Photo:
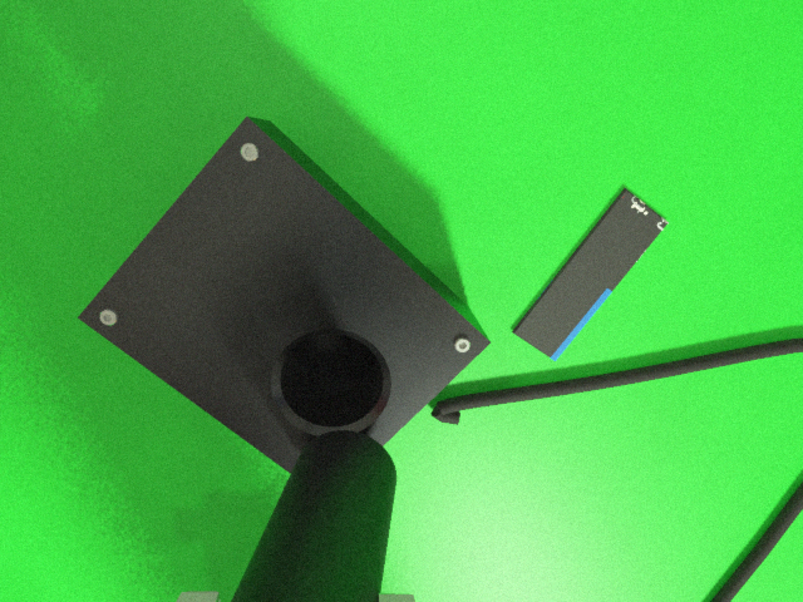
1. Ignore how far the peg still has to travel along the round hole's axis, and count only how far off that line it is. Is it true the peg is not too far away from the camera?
No

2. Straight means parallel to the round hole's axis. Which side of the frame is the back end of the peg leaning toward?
Left

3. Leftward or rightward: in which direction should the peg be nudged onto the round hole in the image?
Leftward

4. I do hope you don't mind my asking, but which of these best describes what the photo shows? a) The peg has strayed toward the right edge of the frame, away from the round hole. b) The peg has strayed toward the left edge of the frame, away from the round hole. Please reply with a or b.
a

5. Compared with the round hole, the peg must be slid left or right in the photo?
Left
